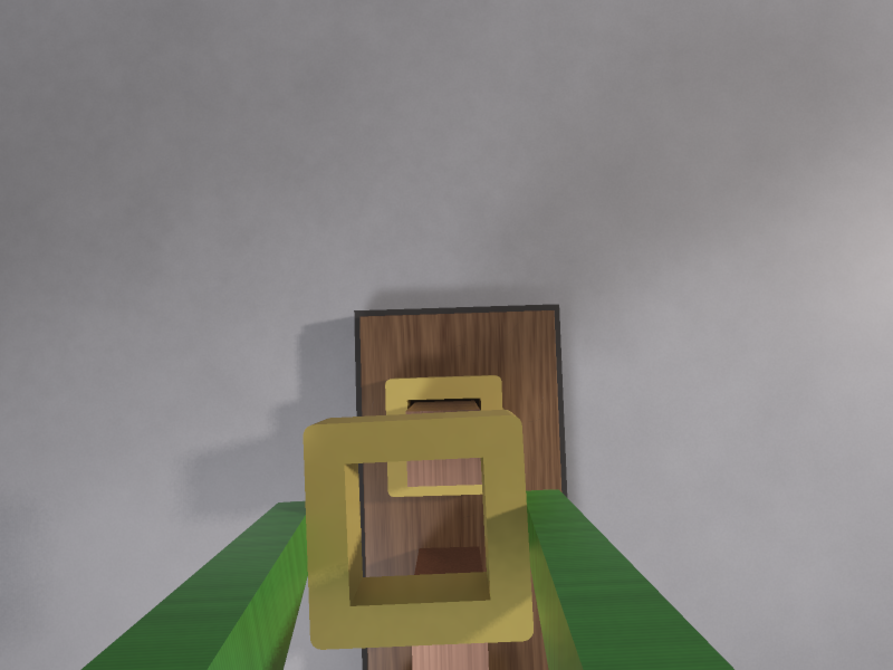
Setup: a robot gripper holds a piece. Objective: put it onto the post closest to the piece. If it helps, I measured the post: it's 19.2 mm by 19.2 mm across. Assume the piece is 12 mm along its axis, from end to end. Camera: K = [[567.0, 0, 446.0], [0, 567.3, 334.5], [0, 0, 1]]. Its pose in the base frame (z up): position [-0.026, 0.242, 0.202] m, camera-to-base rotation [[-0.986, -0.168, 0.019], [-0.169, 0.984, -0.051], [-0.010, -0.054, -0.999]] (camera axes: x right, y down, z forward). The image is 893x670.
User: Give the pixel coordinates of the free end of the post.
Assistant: (443, 448)

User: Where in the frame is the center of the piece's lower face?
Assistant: (421, 511)

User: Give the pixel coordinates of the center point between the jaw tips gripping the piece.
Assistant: (419, 509)

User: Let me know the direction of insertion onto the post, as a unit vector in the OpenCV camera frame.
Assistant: [0.01, 0.05, 1.00]

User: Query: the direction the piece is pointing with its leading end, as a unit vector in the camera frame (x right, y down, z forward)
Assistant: [0.02, 0.05, 1.00]

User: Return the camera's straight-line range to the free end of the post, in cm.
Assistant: 14.9 cm

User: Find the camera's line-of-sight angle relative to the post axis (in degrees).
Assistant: 8

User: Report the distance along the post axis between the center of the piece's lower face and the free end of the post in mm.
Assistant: Hard to tell when looking along the axis: about 31 to 47 mm. A side view would settle it.

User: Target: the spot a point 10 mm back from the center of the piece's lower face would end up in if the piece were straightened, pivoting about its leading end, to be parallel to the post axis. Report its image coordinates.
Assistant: (418, 527)

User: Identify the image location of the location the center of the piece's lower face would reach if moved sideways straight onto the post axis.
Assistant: (440, 483)

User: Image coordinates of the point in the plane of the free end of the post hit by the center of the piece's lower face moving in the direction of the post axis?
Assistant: (430, 468)

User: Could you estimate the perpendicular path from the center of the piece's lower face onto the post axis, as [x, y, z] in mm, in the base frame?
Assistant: [-2.4, -5.6, 0.0]

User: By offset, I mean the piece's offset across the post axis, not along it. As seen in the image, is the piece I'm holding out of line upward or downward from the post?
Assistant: downward

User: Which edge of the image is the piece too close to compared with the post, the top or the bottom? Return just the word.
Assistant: bottom

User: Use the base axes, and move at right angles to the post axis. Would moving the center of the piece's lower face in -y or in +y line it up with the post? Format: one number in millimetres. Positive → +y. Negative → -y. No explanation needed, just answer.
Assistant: -5.6

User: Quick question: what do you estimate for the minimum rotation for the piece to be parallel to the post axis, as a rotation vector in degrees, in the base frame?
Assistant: [0, 0, 0]

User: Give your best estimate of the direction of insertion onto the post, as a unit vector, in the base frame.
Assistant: [0.00, 0.00, -1.00]
